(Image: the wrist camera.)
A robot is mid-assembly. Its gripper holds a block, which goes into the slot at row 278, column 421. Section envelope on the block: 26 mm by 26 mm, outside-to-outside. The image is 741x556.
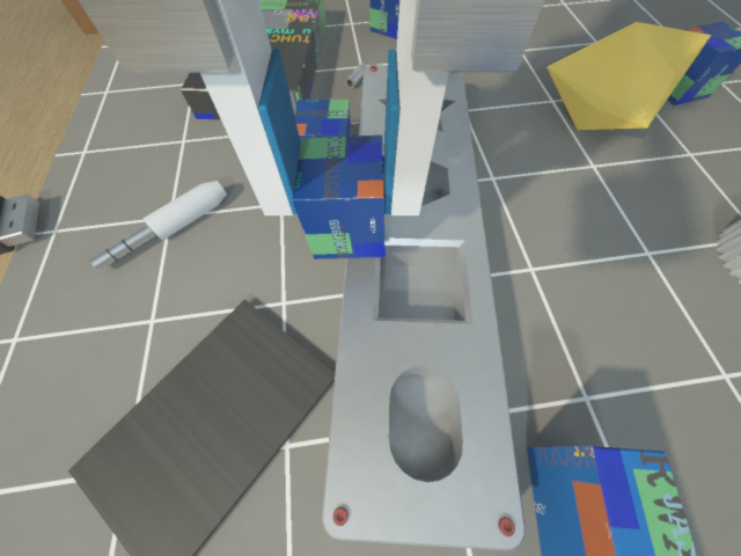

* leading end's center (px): (350, 229)
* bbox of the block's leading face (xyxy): [314, 202, 385, 259]
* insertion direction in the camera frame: [0.02, 0.46, 0.89]
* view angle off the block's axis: 37.5°
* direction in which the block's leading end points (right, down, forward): [0.05, 0.48, 0.88]
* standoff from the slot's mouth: 10.6 mm
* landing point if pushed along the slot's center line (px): (352, 245)
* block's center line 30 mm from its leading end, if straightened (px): (344, 170)
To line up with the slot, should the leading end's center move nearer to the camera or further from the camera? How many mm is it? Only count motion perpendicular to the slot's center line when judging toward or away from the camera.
nearer, 13.7 mm
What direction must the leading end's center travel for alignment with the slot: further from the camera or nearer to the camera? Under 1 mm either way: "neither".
nearer
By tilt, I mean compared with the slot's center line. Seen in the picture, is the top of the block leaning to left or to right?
left
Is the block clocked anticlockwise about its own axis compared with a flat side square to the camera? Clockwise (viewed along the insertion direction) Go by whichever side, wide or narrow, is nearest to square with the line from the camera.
no
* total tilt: 2.4°
